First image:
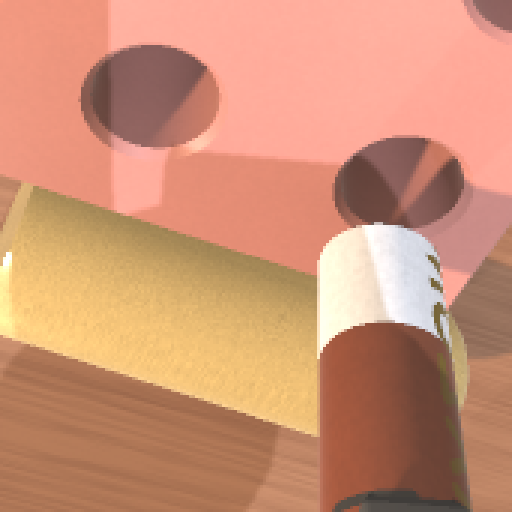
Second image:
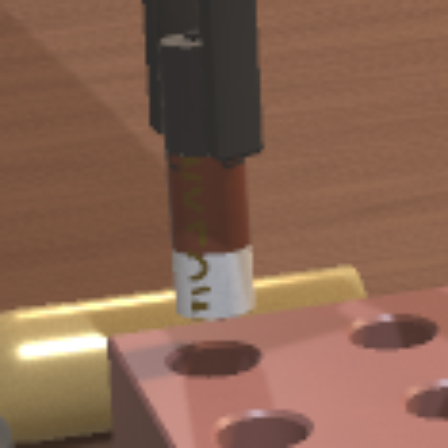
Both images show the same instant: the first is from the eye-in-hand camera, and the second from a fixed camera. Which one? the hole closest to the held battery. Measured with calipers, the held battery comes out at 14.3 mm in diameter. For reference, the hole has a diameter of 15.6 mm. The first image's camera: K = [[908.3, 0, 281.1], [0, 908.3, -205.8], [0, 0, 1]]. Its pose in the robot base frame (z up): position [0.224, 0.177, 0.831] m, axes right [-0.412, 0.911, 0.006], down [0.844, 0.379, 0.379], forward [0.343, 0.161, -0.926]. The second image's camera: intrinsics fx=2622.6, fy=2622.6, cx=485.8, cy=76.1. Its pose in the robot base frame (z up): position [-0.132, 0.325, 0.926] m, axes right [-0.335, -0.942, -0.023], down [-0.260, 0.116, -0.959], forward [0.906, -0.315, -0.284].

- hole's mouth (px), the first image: (403, 190)
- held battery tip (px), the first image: (379, 261)
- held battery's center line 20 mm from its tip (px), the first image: (391, 443)
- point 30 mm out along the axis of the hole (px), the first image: (444, 437)
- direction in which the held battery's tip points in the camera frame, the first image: [0.04, -0.45, 0.89]
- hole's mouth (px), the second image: (213, 358)
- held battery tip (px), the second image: (215, 309)
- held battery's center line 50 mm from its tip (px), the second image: (197, 38)
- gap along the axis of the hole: 7.5 mm
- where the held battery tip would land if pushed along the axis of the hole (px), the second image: (217, 347)
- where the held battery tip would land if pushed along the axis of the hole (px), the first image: (373, 211)

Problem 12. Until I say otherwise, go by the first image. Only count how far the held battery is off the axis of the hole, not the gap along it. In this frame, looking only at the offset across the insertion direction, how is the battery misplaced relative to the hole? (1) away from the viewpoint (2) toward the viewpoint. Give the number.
1

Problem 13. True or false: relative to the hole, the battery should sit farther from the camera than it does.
False

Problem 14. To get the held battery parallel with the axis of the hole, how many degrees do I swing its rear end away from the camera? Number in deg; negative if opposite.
-4

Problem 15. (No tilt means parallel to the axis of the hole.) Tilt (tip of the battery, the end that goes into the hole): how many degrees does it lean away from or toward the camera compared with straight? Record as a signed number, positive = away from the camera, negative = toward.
-4°

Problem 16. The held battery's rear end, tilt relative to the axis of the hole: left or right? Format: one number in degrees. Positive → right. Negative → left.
-3

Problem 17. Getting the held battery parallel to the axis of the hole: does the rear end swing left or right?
right
